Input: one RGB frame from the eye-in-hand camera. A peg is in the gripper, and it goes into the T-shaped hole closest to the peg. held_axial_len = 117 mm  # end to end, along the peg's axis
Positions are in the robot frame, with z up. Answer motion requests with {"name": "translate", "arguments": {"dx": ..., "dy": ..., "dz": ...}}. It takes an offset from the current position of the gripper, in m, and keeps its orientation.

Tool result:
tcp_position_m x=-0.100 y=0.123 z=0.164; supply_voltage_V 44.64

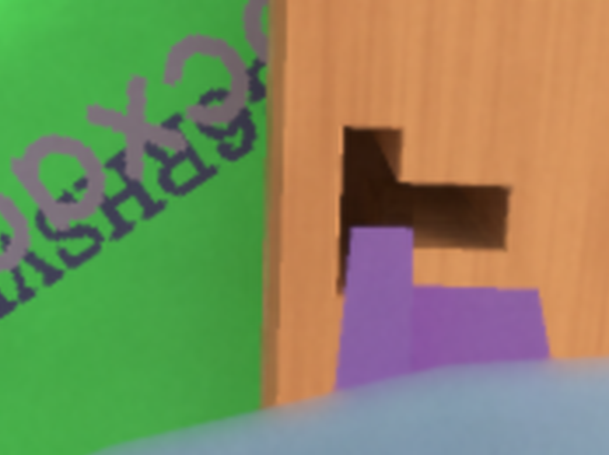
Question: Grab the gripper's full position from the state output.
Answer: x=-0.100 y=0.123 z=0.164

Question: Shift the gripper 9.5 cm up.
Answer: {"name": "translate", "arguments": {"dx": 0.000, "dy": 0.000, "dz": 0.095}}
